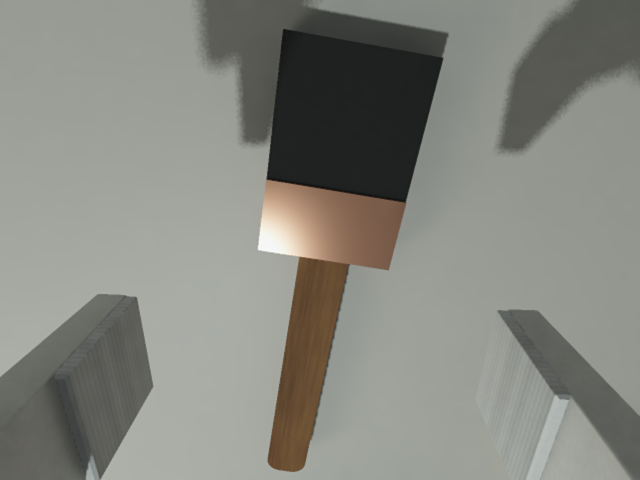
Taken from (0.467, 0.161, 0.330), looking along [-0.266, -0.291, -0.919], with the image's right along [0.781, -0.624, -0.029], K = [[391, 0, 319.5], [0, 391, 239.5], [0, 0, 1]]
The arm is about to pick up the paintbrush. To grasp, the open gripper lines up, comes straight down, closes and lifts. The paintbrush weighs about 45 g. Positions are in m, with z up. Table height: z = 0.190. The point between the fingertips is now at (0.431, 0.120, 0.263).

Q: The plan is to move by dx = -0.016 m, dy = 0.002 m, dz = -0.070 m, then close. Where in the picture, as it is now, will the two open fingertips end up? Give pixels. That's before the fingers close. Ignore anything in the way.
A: (193, 246) and (378, 253)

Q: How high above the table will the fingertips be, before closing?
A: 0.003 m

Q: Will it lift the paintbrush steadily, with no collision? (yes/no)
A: no

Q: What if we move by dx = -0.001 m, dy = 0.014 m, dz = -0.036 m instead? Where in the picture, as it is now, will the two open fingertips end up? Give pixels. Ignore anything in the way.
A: (161, 232) and (412, 241)

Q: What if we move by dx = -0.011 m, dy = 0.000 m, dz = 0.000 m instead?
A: (113, 365) and (439, 379)

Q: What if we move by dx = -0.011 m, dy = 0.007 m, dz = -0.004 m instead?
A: (99, 334) and (418, 346)

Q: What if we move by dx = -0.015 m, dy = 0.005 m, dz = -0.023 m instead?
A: (133, 303) and (395, 313)
